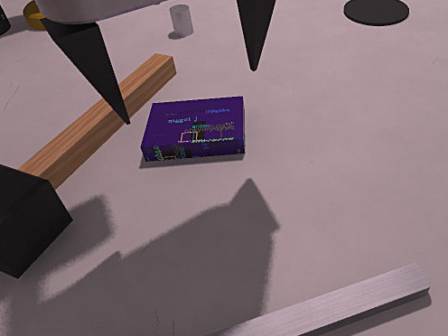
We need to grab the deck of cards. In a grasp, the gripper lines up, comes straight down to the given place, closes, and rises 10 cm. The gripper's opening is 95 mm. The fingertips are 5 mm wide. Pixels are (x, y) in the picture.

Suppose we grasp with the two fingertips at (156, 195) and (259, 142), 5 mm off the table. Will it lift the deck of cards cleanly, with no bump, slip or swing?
No
